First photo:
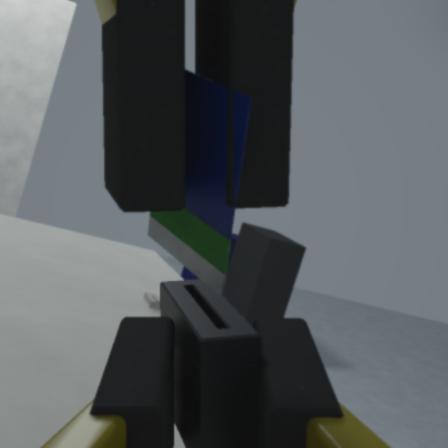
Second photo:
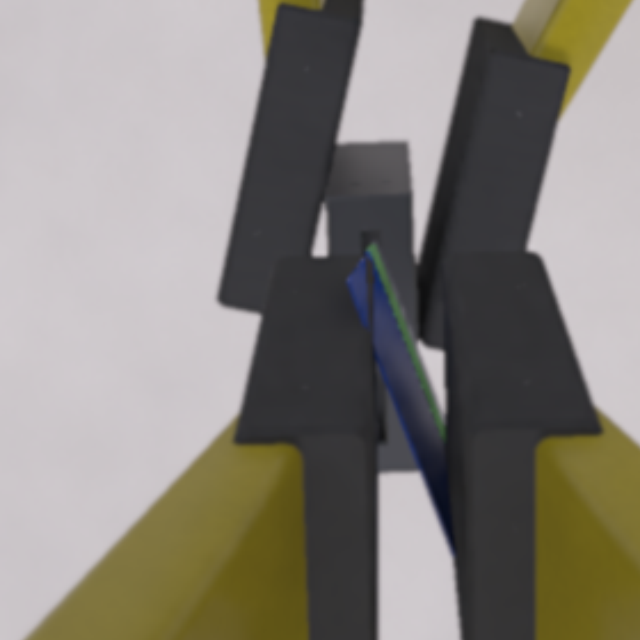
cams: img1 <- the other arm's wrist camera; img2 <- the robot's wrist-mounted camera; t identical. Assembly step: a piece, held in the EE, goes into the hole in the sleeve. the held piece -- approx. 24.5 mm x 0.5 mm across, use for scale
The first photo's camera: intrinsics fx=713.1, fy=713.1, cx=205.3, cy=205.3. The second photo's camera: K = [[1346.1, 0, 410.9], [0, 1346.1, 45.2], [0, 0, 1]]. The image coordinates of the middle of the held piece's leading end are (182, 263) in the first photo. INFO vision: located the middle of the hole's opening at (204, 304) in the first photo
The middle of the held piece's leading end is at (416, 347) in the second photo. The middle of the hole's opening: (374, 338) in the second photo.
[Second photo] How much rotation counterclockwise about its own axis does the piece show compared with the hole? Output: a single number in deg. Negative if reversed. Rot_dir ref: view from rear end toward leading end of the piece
+19
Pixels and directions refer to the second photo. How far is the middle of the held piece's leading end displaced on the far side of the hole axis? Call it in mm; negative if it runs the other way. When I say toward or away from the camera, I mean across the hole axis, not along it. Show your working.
The second photo: leading end at (416, 347), hole at (374, 338)
The first photo: leading end at (182, 263), hole at (204, 304)
Let g be the gap along the axis, d the offset away from the second photo's camera, and s the offset to the right in the second photo
s ≈ 4.6 mm
In the second photo it looks 0.9 mm out along the axis: 0.39 g + 0.92 d - 0.03 s = 0.9
In the first photo it looks 7.1 mm out along the axis: 0.95 g + 0.3 d - 0.07 s = 7.1
Solving: g = 8.6 mm, d = -2.5 mm
Answer: -2.5
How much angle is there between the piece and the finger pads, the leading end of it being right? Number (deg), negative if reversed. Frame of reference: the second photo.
+4
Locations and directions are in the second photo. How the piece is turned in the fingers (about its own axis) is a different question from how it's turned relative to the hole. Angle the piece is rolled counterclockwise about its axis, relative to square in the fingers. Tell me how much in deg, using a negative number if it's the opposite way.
+20
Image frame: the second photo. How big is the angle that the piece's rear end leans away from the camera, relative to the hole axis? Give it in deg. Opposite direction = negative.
-13
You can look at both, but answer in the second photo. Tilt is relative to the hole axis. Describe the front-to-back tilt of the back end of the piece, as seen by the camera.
Leaning toward the camera
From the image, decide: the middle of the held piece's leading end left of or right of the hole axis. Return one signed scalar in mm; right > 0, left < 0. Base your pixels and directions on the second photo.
+4.6
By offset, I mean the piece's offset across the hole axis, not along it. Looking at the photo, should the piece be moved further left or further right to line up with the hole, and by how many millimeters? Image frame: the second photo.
Further left, 4.6 mm
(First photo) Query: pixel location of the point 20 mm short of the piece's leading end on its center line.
(195, 154)
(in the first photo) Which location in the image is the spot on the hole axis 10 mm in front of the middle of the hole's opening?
(205, 250)
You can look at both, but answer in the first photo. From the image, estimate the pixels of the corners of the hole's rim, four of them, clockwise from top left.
(184, 285), (193, 284), (229, 327), (218, 328)
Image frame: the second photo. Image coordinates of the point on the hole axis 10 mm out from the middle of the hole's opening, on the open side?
(374, 376)
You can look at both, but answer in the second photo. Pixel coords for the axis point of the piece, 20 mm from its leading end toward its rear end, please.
(407, 386)
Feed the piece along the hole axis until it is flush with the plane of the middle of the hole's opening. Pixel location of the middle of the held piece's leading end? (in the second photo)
(414, 316)
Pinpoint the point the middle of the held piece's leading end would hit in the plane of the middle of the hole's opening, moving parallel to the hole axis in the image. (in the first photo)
(182, 310)
